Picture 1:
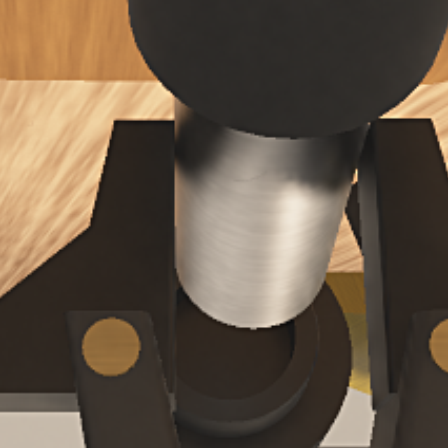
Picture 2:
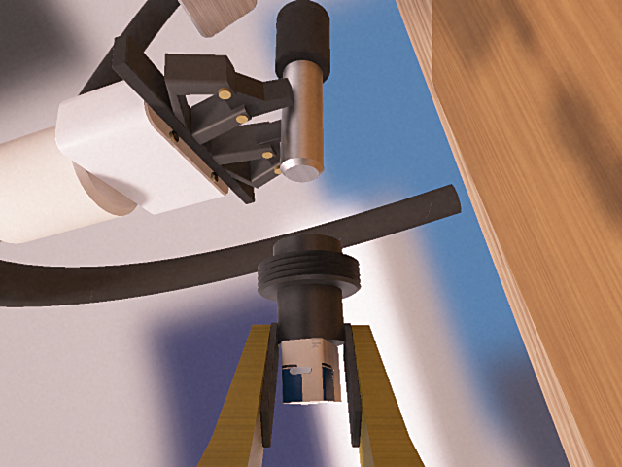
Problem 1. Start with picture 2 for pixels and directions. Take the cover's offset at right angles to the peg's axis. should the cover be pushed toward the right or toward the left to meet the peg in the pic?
toward the left

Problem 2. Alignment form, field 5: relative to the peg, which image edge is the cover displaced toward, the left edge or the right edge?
Right edge

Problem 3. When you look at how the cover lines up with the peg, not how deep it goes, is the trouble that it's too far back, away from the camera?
Yes

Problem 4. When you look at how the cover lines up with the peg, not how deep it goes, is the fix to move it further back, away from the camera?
No

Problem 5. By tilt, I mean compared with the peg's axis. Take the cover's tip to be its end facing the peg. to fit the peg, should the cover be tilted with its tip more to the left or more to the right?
right
